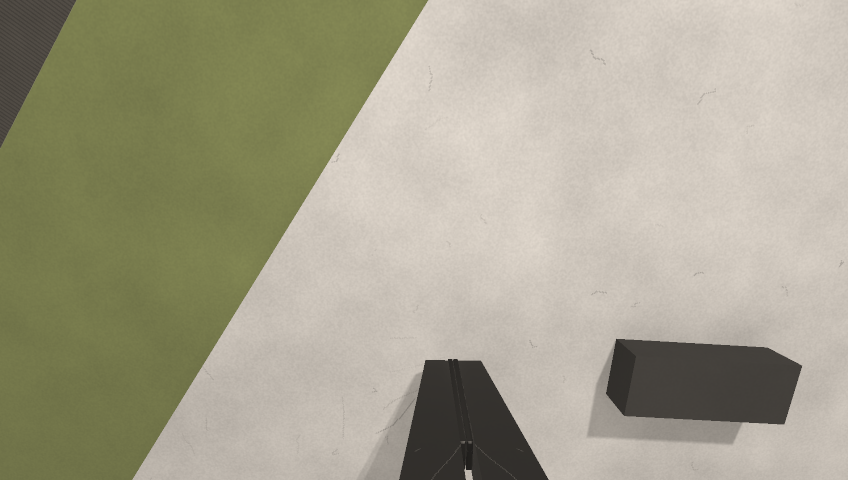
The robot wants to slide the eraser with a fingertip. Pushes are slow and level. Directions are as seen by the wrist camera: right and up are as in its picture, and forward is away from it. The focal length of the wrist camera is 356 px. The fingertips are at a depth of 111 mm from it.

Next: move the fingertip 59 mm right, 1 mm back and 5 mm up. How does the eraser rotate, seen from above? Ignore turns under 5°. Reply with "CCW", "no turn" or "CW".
CW
